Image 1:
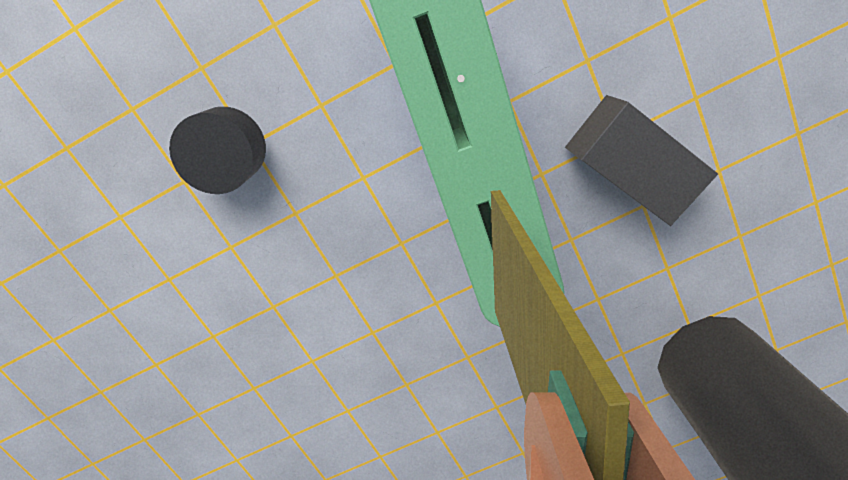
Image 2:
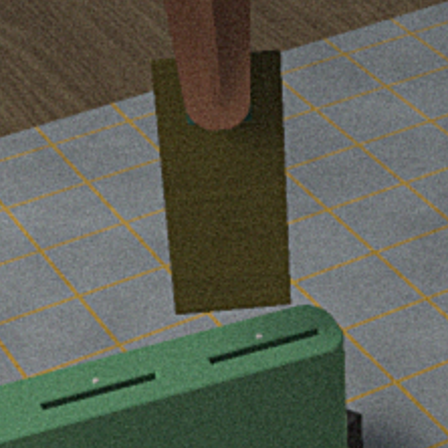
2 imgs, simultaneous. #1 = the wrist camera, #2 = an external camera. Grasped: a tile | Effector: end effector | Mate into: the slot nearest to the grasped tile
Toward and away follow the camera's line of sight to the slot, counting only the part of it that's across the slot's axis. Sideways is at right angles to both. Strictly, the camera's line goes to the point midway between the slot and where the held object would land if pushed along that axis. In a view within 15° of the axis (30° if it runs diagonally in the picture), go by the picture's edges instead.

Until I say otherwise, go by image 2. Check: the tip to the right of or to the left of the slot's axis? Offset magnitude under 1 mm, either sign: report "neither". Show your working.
Tip at (233, 308), slot at (264, 345)
Gap along the axis ≈ 18.9 mm
Pushed straight in, it lands at (237, 354)
Its miss has a component of 28.2 px left
Scale that way ≈ 2.99 px/mm
Offset = 28.2 / 2.99 = 9.4 mm
Final answer: Left
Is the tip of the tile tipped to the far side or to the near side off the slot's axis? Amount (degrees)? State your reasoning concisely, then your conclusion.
If it were straight, the tile would be seen about 55° from end-on
It's seen about 56° from end-on
Its tail end leans 56 - 55 = 1° to the far side, so its tip points to the near side
Final answer: 1 deg to the near side
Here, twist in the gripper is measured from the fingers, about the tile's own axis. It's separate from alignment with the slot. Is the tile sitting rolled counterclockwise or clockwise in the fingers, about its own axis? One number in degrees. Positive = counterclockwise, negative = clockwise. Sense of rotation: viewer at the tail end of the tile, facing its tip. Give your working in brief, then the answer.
Across its tip, its midline runs from (175, 313) to (290, 302)
Square in the fingers, that would run from (175, 310) to (291, 305)
So it's rolled about 4° counterclockwise
Final answer: 4
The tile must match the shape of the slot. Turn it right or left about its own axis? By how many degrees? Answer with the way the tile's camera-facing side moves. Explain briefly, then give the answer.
Across its tip, its midline runs from (175, 313) to (290, 302)
Matched to the slot, that would run from (178, 321) to (287, 294)
So it's rolled about 15° left
Final answer: 15 deg right
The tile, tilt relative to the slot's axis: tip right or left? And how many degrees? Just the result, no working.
1 deg left
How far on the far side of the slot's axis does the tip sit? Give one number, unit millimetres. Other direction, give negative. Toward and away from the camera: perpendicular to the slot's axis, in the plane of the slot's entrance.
-4.1
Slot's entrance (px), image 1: (500, 257)
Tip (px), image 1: (497, 253)
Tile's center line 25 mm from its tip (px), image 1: (514, 294)
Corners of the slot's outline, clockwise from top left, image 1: (477, 205), (488, 201), (522, 305), (511, 308)
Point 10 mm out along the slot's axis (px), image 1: (505, 269)
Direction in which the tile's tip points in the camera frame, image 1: [-0.04, -0.38, 0.93]
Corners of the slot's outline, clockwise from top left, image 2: (208, 356), (316, 327), (320, 333), (211, 363)
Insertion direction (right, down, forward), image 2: [0.03, 0.73, 0.68]
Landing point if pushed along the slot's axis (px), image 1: (488, 230)
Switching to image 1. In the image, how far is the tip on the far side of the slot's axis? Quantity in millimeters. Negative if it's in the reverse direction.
-10.3
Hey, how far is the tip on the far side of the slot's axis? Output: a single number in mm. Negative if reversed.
-10.3
